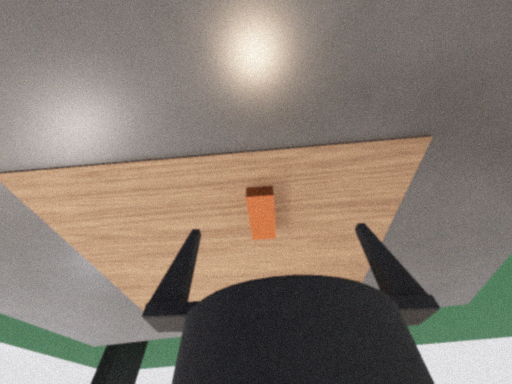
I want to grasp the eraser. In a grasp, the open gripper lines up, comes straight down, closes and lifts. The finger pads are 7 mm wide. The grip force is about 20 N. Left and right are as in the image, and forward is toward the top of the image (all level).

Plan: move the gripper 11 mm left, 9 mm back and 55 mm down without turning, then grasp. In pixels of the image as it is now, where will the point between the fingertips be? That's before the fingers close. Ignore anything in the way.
(257, 183)

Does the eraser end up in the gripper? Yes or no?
No
